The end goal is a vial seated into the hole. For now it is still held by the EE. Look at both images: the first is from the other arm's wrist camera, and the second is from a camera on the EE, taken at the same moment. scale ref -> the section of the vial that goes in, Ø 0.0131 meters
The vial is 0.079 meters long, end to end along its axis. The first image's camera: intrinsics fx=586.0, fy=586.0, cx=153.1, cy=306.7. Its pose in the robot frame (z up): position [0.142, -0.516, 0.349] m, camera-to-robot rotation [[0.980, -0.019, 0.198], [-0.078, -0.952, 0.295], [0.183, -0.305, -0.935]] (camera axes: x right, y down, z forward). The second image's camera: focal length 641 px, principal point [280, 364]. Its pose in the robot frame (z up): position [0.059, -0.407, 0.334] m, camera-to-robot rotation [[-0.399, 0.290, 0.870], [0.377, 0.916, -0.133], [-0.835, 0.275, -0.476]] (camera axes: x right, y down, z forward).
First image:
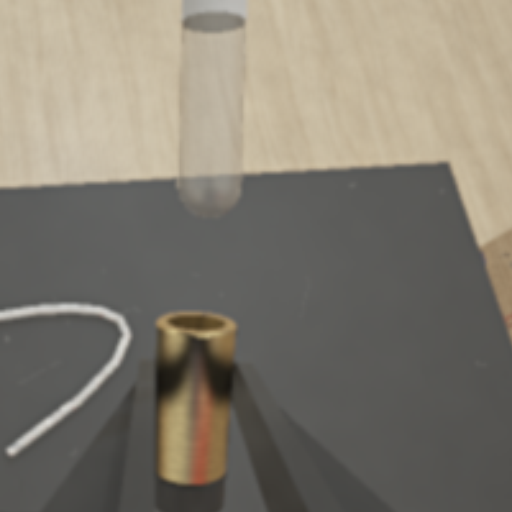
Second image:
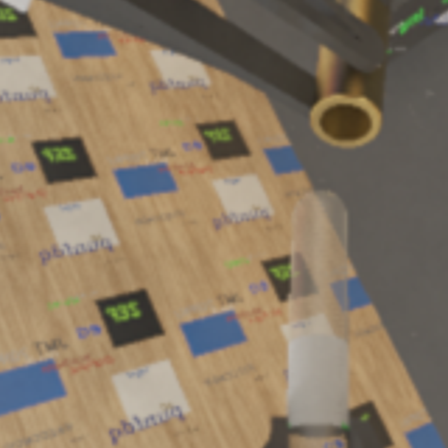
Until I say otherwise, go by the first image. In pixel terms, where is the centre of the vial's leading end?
[208, 217]

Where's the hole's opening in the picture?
[196, 322]

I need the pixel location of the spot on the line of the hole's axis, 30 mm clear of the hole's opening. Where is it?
[203, 189]

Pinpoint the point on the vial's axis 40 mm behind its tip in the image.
[213, 17]

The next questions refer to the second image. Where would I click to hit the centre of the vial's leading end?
[320, 195]

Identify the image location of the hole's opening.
[345, 123]

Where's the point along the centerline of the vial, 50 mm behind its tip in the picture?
[317, 393]

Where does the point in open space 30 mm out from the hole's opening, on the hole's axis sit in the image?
[334, 220]

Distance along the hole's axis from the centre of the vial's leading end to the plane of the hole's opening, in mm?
24.5 mm

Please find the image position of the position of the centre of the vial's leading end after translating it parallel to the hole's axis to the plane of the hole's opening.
[330, 117]

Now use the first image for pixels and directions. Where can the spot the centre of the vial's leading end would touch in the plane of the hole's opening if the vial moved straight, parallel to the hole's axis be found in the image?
[202, 327]

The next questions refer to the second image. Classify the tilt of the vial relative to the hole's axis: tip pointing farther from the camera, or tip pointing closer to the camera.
closer

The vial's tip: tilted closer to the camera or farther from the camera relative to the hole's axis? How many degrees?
closer, 2.6°

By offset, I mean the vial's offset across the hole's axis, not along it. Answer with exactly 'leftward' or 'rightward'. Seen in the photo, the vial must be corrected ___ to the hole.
rightward
